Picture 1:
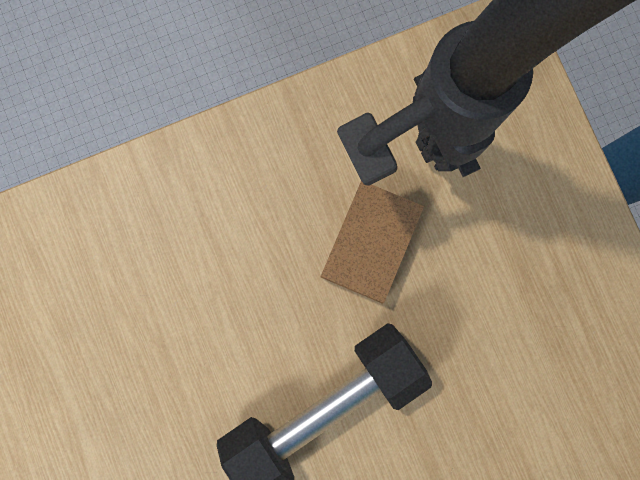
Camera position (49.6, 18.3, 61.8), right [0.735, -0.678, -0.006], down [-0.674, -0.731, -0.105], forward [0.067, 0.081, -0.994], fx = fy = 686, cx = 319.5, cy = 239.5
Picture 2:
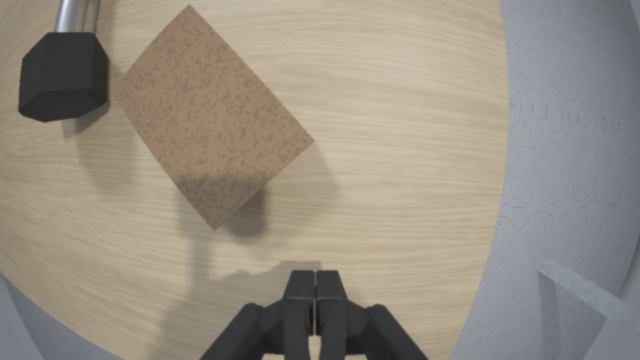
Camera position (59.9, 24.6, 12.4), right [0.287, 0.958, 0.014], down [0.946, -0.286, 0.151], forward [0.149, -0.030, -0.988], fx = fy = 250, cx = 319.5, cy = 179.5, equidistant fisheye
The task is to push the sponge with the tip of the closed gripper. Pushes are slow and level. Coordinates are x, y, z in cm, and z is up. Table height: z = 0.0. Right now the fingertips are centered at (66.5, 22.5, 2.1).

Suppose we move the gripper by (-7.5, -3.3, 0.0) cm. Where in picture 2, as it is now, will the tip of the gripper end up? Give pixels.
(196, 160)

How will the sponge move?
It slides, and turns clockwise by about 20° (seen from above).

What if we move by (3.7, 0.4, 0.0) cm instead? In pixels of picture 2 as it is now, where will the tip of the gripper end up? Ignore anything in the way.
(341, 337)

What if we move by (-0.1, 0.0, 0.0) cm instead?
(314, 286)

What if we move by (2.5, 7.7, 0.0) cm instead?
(463, 278)
